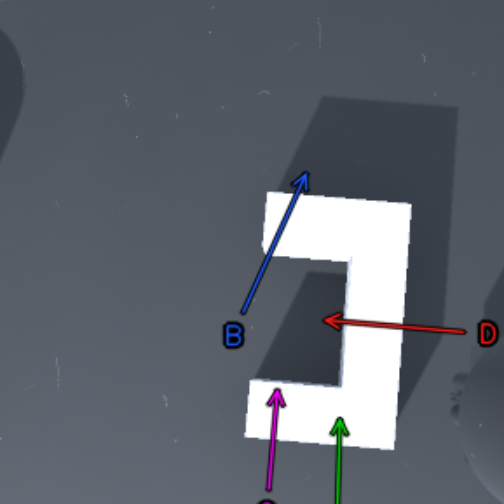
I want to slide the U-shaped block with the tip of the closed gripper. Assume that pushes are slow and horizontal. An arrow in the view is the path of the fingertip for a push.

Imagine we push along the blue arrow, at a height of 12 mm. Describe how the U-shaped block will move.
It slides, and turns clockwise by about 35° (seen from above).
